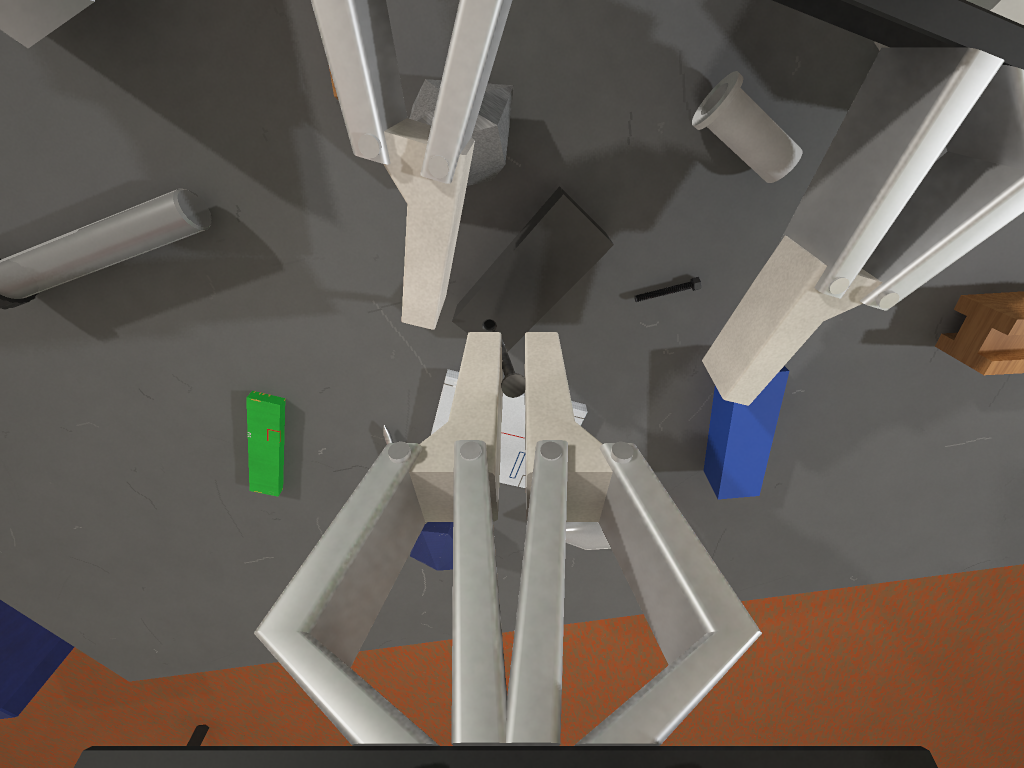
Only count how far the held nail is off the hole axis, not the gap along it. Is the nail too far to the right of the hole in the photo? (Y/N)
Y
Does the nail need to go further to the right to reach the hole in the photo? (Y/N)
N
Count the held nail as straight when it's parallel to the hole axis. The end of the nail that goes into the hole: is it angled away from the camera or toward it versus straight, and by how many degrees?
Away from the camera, 6°
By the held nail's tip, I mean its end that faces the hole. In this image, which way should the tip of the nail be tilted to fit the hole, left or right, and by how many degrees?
Right, 10 degrees
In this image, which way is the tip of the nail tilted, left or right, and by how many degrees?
Left, 10 degrees
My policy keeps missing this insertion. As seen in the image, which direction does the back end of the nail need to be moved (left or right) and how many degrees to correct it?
Left, 10 degrees
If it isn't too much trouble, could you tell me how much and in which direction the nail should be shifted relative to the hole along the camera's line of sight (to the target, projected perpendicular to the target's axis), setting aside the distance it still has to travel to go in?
1 mm away from the camera
